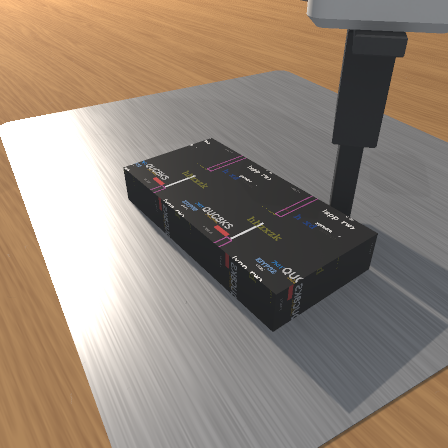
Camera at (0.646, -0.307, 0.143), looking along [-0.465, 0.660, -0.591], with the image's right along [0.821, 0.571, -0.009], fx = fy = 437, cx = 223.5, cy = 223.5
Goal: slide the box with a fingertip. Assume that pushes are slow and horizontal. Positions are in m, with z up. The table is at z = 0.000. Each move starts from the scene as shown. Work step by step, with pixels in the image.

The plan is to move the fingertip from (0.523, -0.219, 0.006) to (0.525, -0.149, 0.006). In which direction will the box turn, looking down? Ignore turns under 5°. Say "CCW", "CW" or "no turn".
Center of mass: (235, 213)
Path: (111, 285) to (208, 213)
Looking along the push, its line passes 0.017 m left of the center of mass.
Pushing on the left turns it clockwise.
Answer: CW

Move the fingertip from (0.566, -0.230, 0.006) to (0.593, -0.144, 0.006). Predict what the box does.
Center of mass: (235, 213)
Path: (168, 344) to (327, 252)
Looking along the push, its line passes 0.047 m right of the center of mass.
Pushing on the right turns it counterclockwise.
Answer: It slides, and turns counterclockwise by about 40° (seen from above).

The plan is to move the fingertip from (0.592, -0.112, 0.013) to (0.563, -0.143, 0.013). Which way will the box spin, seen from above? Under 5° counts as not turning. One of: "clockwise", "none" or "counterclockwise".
Center of mass: (235, 213)
Path: (352, 207) to (275, 219)
Looking along the push, its line passes 0.012 m left of the center of mass.
Pushing on the left turns it clockwise.
Answer: clockwise

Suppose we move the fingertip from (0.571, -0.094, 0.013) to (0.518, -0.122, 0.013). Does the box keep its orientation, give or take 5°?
Center of mass: (235, 213)
Path: (329, 181) to (226, 176)
Looking along the push, its line passes 0.034 m right of the center of mass.
Pushing on the right turns it counterclockwise.
Answer: No

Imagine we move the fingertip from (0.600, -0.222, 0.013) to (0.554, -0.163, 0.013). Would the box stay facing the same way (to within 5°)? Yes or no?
Center of mass: (235, 213)
Path: (256, 361) to (239, 231)
The line of the push goes through the center of mass.
The fingertip meets that side 56° from head-on, so it slides along it, and the force ends up right of the center of mass.
That turns it counterclockwise.
Answer: No

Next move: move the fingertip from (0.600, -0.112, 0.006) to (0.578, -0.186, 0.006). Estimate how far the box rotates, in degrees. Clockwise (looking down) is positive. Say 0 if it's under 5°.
Center of mass: (235, 213)
Path: (364, 223) to (256, 289)
Looking along the push, its line passes 0.045 m left of the center of mass.
Pushing on the left turns it clockwise.
Answer: 42
